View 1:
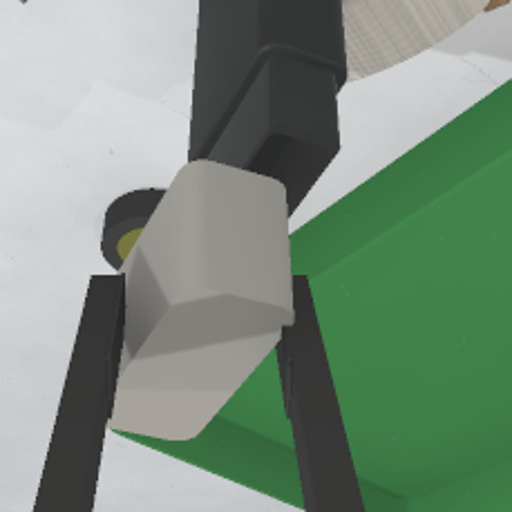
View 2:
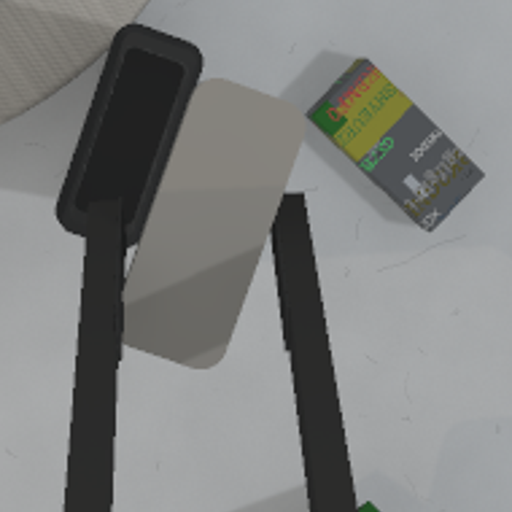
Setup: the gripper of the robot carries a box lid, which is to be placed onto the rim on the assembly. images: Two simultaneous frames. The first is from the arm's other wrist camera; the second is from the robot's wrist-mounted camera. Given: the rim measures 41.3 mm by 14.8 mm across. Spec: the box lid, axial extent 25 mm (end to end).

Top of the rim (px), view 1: [263, 198]
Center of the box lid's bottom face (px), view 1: [190, 246]
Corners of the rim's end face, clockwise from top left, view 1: [272, 121], [344, 144], [254, 264], [190, 246]
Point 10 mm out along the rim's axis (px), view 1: [263, 238]
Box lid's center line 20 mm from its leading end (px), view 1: [188, 345]
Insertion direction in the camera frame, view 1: [0.05, -0.69, 0.72]
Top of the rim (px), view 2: [128, 141]
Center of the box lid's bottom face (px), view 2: [205, 209]
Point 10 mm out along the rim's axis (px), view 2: [128, 144]
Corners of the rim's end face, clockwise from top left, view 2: [127, 28], [199, 54], [130, 252], [58, 228]
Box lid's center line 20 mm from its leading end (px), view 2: [208, 221]
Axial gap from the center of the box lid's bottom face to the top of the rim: 21.3 mm
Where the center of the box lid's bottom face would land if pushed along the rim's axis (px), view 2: [199, 196]
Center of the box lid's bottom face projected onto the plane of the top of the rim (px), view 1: [196, 156]

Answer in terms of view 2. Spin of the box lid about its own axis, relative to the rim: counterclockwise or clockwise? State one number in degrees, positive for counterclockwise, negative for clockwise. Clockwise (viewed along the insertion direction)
0

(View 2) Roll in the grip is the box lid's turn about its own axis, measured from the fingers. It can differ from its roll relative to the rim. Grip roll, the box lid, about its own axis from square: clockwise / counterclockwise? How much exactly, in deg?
Clockwise, 22 degrees

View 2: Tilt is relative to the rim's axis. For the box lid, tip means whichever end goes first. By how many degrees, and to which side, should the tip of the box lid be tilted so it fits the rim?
2° to the left

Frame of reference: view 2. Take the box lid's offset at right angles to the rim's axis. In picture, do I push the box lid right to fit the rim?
No

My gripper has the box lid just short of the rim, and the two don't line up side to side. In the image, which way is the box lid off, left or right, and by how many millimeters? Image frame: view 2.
Right, 13.7 mm

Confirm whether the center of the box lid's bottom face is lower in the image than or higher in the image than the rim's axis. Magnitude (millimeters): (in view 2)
Lower, 11.0 mm

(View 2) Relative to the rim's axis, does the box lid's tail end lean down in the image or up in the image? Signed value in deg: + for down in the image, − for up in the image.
-1

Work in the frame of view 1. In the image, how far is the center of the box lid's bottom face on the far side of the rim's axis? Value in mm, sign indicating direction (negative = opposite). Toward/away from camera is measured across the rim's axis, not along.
-11.5

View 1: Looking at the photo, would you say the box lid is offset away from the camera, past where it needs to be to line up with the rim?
No

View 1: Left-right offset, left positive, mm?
13.3 mm

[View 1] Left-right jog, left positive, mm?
-13.3 mm
